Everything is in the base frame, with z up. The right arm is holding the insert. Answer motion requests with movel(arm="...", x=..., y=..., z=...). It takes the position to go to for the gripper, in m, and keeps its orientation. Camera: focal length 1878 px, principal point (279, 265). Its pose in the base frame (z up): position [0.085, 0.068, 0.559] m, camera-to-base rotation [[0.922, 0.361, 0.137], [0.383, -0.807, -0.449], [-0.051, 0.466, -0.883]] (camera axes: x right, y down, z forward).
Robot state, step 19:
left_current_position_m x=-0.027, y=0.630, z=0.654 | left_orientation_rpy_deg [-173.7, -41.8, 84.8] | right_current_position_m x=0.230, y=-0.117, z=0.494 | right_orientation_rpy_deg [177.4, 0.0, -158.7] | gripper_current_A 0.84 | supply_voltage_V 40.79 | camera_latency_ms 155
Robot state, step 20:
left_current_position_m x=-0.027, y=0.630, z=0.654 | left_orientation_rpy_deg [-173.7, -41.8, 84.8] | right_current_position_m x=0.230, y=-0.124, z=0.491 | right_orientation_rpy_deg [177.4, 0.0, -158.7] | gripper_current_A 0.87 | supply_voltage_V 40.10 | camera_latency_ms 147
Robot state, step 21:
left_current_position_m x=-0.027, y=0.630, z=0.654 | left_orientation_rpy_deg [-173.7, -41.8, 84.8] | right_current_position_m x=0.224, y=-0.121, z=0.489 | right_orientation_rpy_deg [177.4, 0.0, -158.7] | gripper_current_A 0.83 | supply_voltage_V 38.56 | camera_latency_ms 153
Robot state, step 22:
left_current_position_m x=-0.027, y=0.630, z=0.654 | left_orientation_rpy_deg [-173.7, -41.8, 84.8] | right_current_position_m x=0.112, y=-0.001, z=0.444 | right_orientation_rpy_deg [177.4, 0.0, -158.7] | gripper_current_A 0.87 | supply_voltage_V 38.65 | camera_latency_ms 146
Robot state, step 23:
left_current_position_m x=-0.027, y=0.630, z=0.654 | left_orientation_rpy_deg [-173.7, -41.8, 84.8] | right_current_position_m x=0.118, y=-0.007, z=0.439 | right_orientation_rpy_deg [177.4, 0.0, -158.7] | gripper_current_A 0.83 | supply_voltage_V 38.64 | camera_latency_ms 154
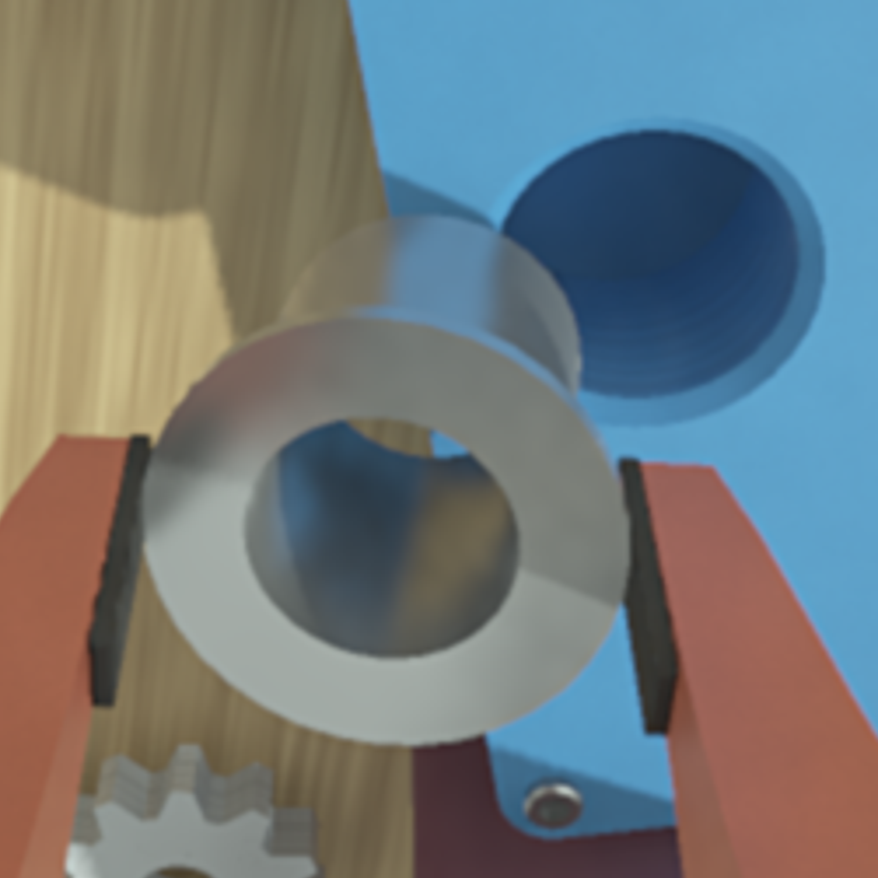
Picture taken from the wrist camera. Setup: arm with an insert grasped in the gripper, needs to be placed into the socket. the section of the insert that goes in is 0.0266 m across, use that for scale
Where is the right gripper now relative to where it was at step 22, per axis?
x=0.006, y=-0.006, z=-0.005

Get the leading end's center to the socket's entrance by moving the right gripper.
movel(arm="right", x=0.133, y=0.006, z=0.436)
